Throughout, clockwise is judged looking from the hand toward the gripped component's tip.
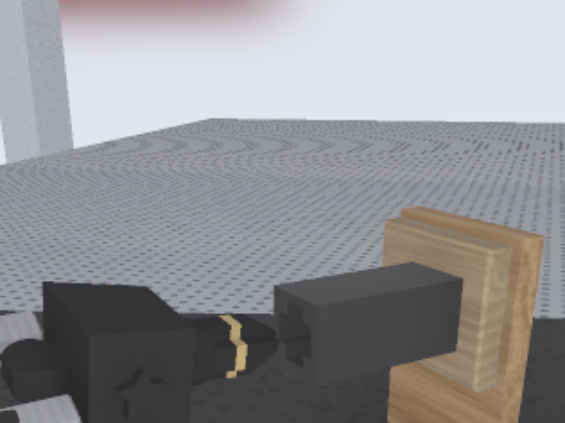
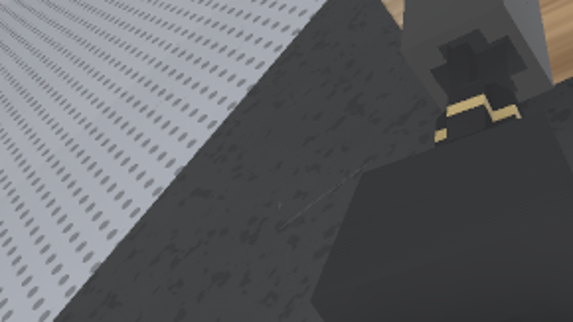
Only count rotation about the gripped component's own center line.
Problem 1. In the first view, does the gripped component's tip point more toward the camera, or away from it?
away

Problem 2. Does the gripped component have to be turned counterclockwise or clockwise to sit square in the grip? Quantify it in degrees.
clockwise, 20.2°
